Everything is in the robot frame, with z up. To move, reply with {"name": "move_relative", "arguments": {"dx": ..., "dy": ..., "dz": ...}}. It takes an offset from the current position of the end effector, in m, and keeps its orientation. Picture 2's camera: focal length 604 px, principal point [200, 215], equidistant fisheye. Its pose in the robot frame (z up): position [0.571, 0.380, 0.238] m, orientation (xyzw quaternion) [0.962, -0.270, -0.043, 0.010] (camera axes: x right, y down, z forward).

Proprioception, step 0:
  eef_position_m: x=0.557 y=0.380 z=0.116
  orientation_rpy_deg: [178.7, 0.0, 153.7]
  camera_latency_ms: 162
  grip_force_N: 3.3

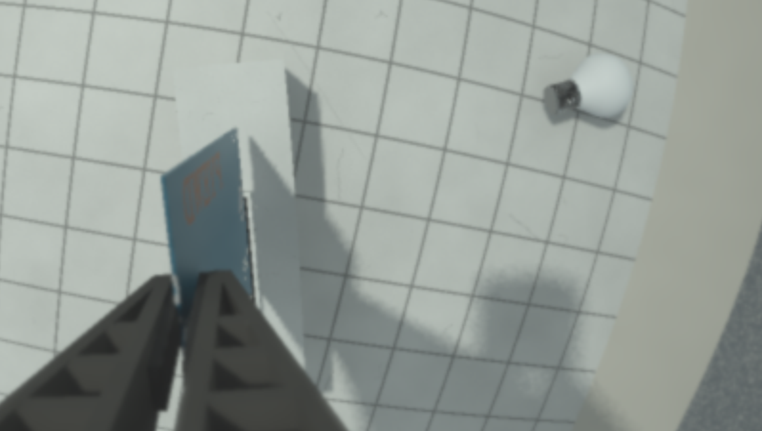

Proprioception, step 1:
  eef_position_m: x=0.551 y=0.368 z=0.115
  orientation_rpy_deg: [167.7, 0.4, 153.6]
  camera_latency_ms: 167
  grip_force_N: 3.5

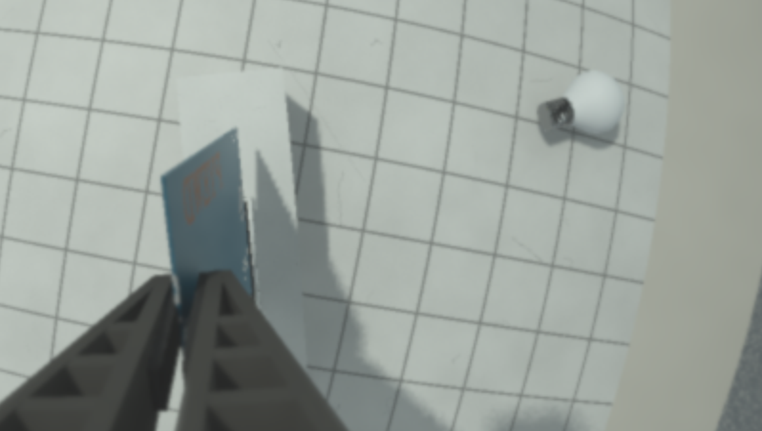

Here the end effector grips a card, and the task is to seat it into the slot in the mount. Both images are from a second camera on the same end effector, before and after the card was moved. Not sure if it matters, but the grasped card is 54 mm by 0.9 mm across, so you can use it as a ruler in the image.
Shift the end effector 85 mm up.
{"name": "move_relative", "arguments": {"dx": 0.000, "dy": 0.000, "dz": 0.085}}
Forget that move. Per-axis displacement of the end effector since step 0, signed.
x=-0.006 y=-0.012 z=-0.001
